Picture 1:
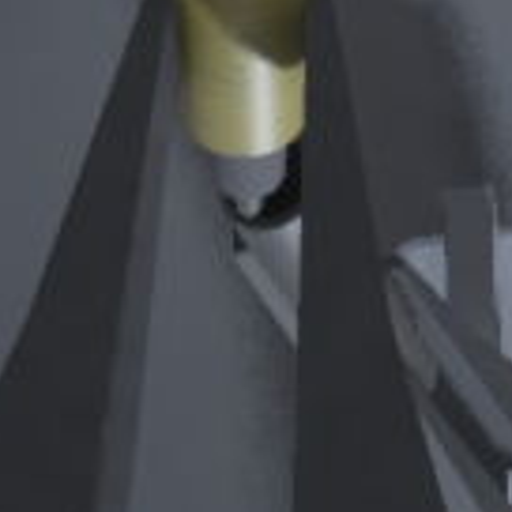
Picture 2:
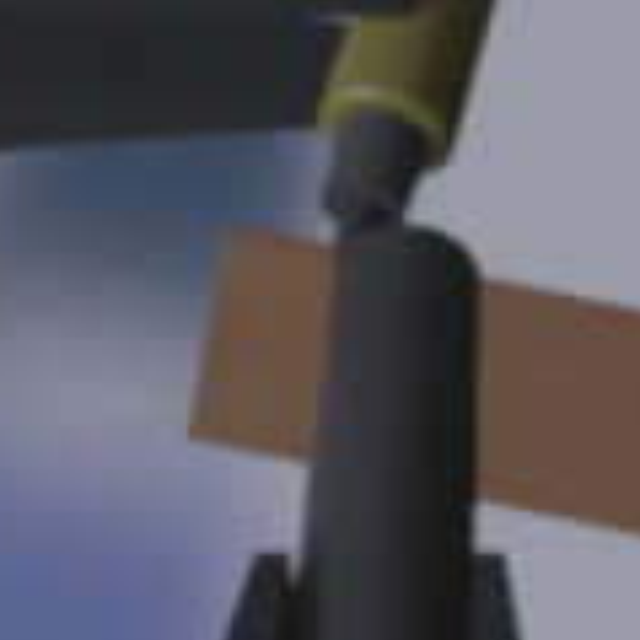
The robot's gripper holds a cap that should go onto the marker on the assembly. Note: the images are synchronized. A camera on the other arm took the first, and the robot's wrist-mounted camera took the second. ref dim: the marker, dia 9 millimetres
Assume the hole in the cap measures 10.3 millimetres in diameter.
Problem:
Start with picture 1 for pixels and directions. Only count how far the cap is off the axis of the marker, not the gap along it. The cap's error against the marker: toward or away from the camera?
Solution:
Away
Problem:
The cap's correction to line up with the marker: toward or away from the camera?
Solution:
Toward
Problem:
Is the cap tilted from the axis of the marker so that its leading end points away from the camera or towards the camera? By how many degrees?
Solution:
towards, 10°
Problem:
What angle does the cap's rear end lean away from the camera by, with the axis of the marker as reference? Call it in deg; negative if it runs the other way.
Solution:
+10
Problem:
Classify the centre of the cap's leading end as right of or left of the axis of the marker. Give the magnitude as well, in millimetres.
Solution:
right, 3 mm
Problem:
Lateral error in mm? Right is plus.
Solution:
3 mm
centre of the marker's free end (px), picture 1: [249, 206]
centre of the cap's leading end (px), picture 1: [270, 177]
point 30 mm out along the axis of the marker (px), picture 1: [254, 374]
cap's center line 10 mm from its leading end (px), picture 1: [296, 219]
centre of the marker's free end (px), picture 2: [346, 259]
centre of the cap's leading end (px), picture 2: [407, 280]
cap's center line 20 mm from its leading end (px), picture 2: [396, 436]
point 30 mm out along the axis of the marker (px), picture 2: [253, 555]
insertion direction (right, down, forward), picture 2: [0.22, -0.79, 0.58]
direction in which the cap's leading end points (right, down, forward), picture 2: [0.03, -0.59, 0.81]
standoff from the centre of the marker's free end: 2 mm
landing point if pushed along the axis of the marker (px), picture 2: [413, 259]
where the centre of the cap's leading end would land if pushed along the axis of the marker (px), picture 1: [270, 163]
